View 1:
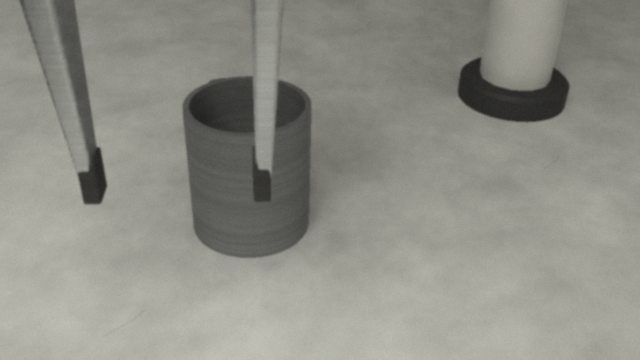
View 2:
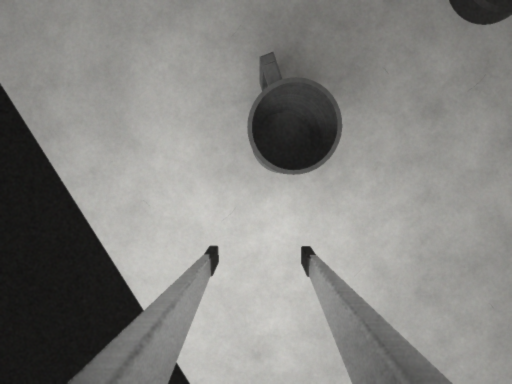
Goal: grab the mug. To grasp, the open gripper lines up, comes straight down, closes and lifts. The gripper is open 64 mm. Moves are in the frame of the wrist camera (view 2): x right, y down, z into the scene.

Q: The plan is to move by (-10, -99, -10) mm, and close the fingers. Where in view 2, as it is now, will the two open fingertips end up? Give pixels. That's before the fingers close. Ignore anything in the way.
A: (202, 124) and (290, 123)

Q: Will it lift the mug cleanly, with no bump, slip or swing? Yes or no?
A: No
